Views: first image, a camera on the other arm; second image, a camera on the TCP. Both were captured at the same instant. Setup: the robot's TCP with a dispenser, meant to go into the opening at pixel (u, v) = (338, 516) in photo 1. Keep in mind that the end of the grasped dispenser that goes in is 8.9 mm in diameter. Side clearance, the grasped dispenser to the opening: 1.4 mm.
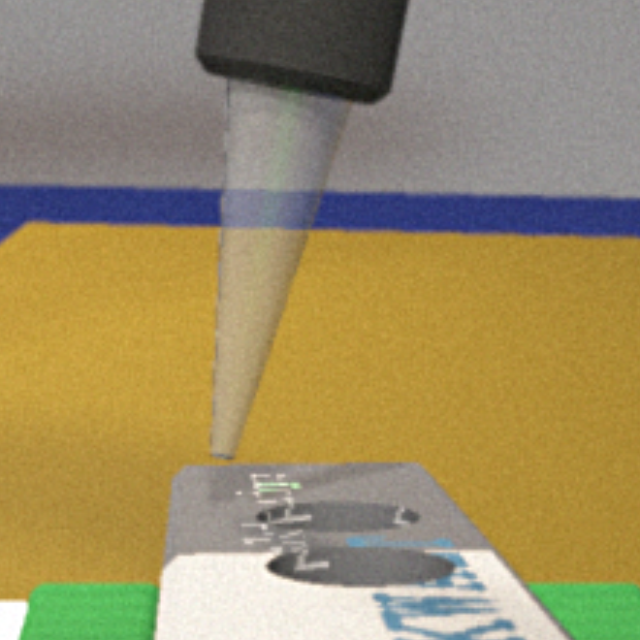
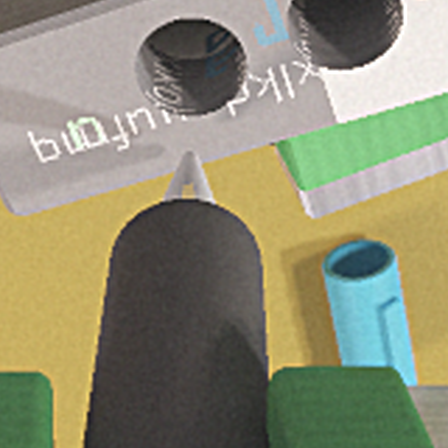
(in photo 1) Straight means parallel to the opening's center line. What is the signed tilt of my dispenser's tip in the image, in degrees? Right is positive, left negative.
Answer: -11°

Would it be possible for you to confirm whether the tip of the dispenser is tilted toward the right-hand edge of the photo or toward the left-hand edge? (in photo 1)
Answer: It is tilted toward the left-hand edge.

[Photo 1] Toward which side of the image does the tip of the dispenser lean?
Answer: Left

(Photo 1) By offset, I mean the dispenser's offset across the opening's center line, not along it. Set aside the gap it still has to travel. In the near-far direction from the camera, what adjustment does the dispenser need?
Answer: Move it nearer the camera.

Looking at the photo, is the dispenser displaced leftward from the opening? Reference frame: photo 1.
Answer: Yes

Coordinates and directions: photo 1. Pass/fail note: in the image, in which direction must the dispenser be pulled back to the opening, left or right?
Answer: Right

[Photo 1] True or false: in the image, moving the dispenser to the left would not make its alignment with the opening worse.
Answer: False

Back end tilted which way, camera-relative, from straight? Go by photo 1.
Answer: Toward the camera.

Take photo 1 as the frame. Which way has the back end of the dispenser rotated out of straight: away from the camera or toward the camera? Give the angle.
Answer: Toward the camera, 2°
